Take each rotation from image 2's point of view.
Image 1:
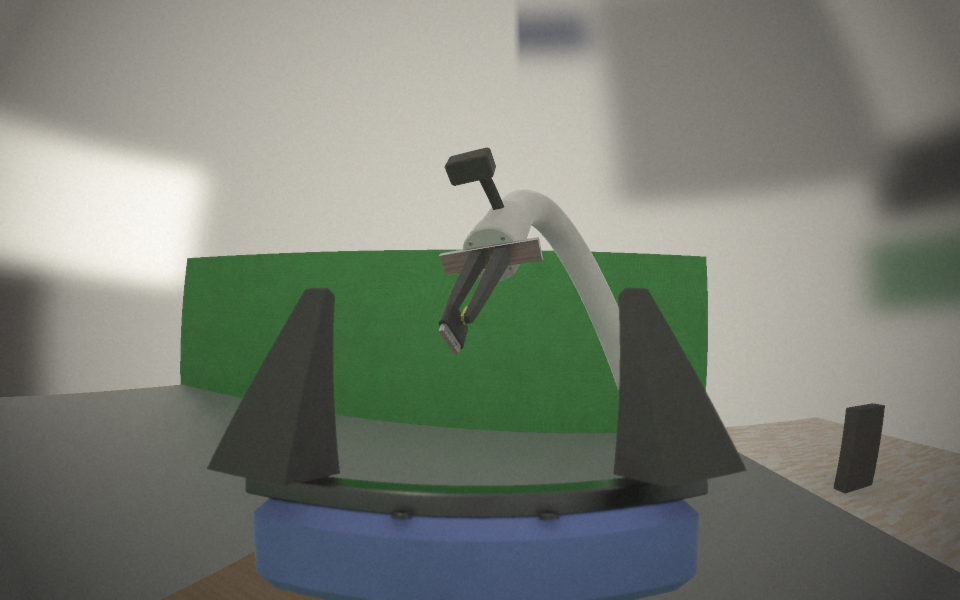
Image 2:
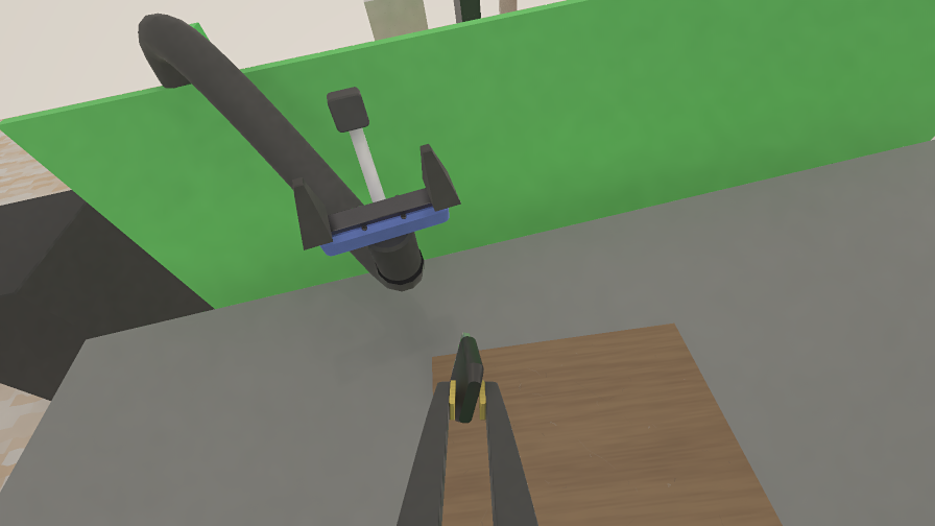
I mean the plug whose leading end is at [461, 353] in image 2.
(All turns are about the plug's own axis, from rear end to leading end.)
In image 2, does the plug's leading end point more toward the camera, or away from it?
away
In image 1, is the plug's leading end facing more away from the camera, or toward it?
toward
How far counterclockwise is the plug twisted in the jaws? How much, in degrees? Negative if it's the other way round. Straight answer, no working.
-14
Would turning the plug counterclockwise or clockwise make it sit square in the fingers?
counterclockwise
